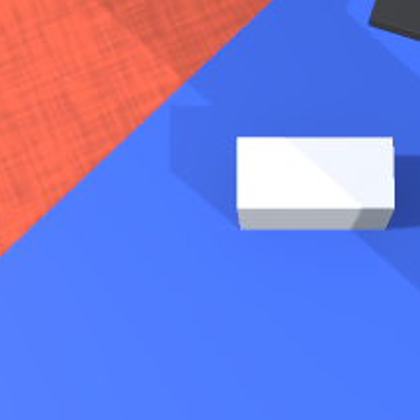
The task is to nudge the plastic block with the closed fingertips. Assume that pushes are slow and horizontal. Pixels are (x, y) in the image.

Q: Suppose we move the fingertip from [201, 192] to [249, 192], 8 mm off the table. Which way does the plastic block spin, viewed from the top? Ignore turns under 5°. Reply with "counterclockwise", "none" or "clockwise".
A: none
